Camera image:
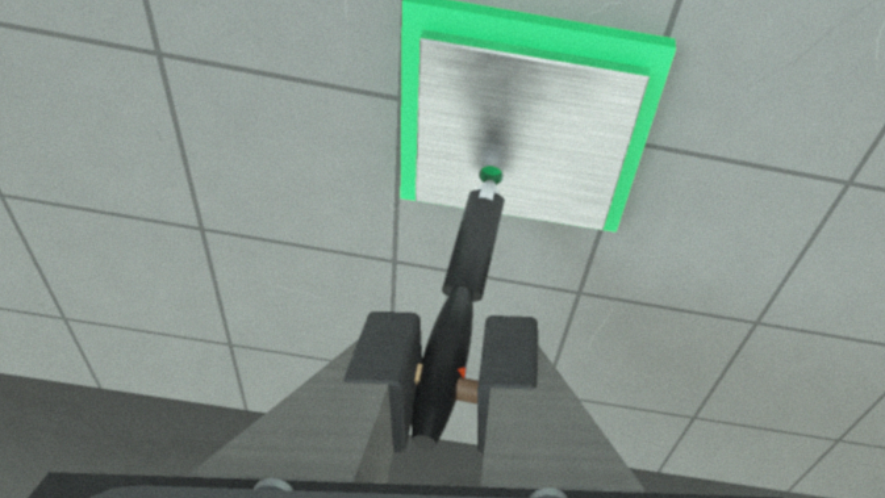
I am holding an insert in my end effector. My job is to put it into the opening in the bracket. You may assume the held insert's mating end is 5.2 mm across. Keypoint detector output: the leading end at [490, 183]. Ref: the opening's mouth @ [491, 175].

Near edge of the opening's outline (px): [492, 165]
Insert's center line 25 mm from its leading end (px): [472, 254]
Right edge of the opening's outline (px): [503, 177]
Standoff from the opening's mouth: 0.9 mm
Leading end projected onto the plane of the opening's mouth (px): [490, 181]
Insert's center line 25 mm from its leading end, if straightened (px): [478, 257]
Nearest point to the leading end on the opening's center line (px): [490, 178]

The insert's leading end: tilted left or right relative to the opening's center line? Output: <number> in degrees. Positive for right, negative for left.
3

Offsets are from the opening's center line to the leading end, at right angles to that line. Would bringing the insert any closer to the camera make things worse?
No

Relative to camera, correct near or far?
Near

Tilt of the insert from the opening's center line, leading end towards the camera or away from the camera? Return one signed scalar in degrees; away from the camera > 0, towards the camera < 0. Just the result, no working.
1
